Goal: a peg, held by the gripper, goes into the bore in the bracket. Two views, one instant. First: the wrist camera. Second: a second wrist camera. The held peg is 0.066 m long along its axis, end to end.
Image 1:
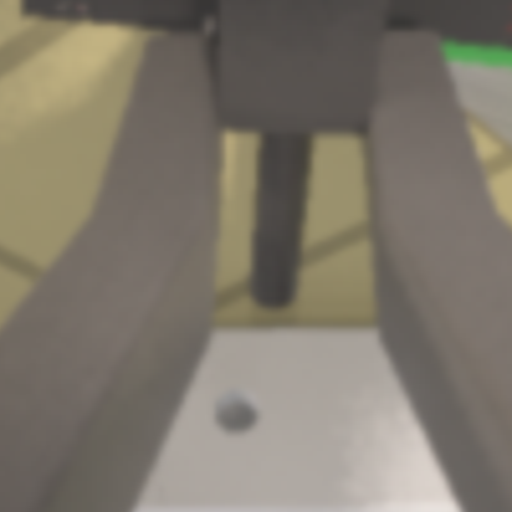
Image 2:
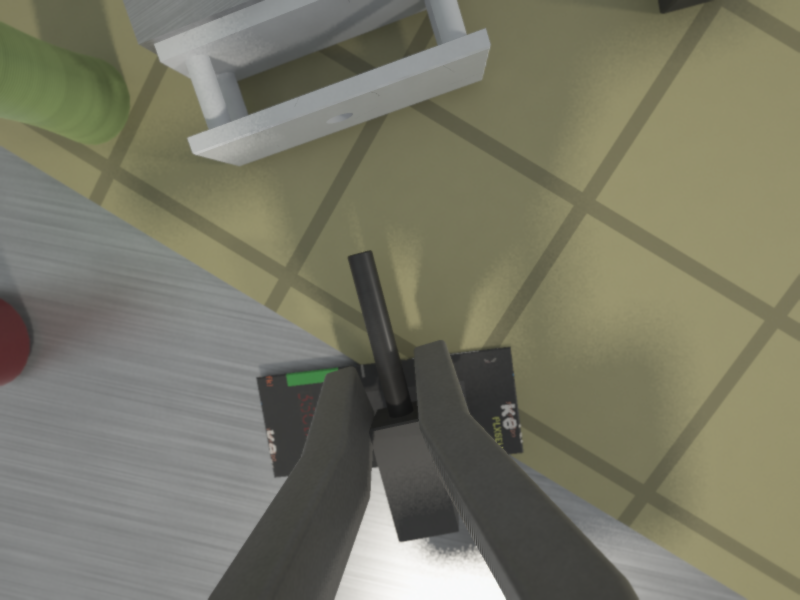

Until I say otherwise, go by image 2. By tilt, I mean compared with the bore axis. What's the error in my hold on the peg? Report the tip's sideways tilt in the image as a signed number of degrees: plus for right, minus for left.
3.5°
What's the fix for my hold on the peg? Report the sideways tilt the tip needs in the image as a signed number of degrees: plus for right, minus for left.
-3.5°
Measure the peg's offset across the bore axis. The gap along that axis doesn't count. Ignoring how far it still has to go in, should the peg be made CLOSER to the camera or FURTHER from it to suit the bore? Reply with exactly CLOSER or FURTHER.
CLOSER
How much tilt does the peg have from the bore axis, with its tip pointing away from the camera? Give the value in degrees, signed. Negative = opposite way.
-0.6
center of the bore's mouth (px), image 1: (236, 411)
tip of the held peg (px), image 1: (273, 289)
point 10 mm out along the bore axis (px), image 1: (234, 374)
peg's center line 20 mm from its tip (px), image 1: (282, 189)
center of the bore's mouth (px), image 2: (339, 118)
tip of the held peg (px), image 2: (359, 252)
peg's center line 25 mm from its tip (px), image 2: (387, 357)
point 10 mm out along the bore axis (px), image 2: (354, 162)
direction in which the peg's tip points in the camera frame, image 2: [-0.25, -0.96, -0.11]
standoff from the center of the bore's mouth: 29.1 mm
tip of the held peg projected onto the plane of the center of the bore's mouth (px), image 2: (318, 126)
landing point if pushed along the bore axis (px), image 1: (276, 406)
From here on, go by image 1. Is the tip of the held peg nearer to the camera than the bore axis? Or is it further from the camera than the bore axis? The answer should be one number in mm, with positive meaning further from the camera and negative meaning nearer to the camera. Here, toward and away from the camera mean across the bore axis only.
0.3
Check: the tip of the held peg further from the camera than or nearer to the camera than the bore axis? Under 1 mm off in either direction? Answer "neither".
neither
